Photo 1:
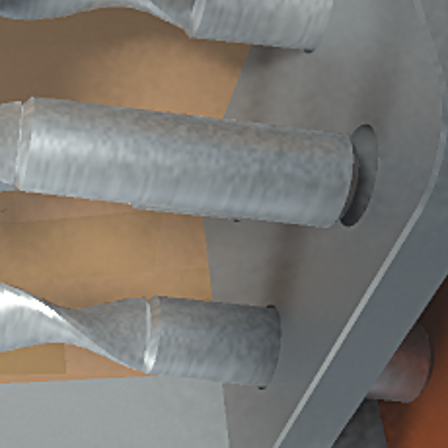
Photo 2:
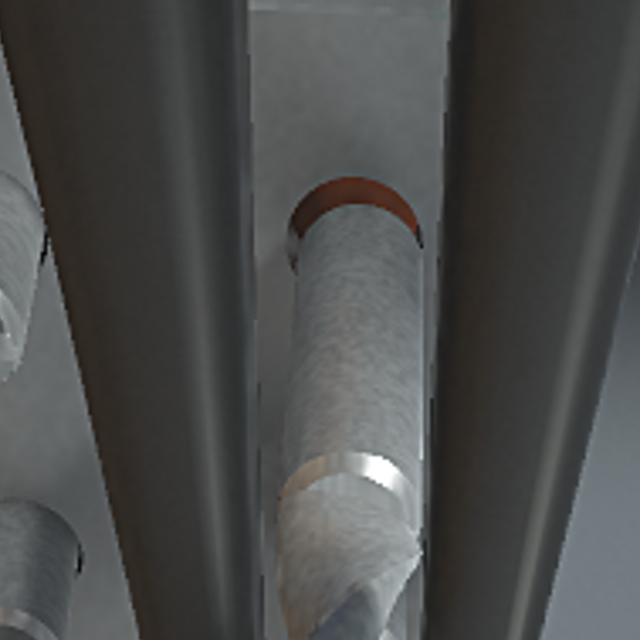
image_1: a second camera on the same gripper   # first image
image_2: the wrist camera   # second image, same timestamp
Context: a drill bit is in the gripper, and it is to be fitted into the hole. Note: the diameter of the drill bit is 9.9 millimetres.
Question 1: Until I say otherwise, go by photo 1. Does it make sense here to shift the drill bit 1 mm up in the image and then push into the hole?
Yes. It's already straight, so go ahead.
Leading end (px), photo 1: (343, 181)
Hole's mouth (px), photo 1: (356, 175)
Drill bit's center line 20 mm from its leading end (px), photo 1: (153, 159)
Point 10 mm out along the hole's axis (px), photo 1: (260, 165)
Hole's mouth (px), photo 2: (354, 245)
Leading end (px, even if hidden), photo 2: (360, 260)
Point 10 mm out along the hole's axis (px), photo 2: (353, 313)
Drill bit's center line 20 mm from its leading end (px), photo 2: (354, 404)
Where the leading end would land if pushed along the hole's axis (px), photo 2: (360, 252)
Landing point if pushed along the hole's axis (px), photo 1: (354, 183)
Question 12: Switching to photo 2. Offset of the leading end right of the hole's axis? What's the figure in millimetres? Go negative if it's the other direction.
0
